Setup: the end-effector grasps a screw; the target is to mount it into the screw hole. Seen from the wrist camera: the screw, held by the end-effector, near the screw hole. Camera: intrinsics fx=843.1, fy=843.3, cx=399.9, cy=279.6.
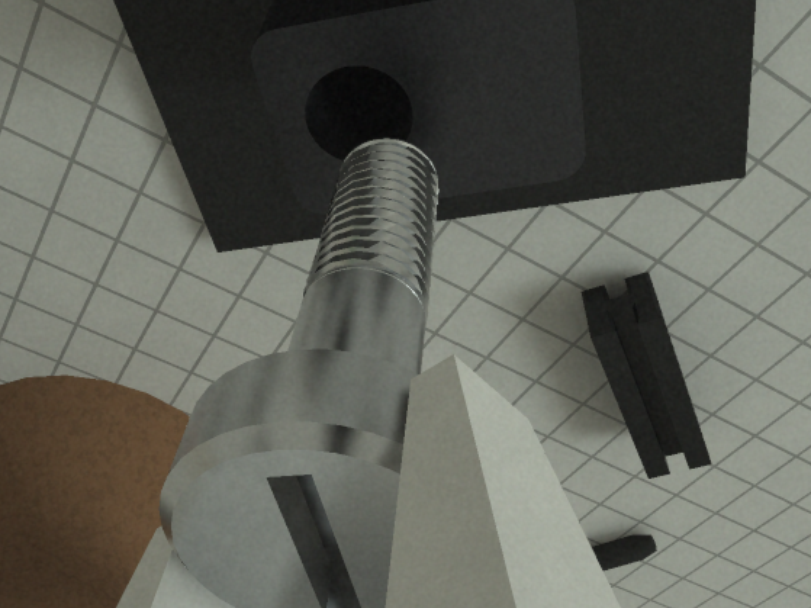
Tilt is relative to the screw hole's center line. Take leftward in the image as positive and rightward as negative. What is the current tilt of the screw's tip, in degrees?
-2.9°
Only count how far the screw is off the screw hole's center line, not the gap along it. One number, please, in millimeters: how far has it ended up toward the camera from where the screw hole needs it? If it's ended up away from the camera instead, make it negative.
-6.8 mm
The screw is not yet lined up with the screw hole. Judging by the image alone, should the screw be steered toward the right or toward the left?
Toward the left
